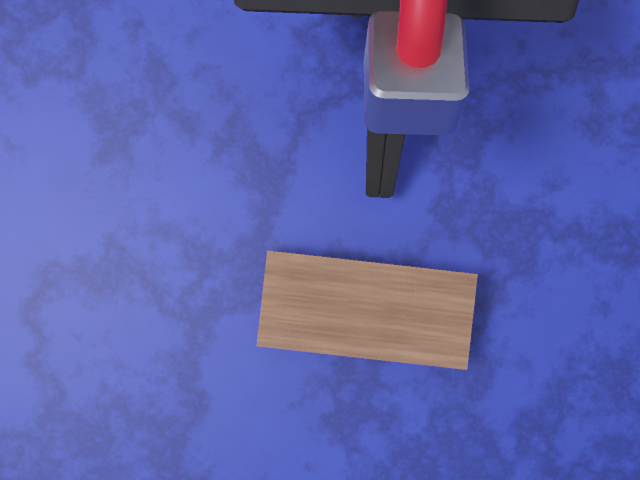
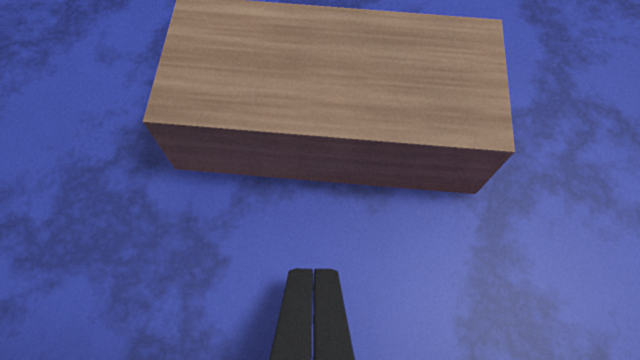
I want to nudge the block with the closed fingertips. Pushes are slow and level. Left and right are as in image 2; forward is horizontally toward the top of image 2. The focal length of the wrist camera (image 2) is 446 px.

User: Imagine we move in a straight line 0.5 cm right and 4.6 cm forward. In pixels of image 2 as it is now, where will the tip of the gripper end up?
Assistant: (330, 124)

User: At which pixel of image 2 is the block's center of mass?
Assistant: (331, 97)

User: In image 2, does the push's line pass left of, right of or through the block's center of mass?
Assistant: Through it

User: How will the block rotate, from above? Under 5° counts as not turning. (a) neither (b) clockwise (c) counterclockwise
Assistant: a
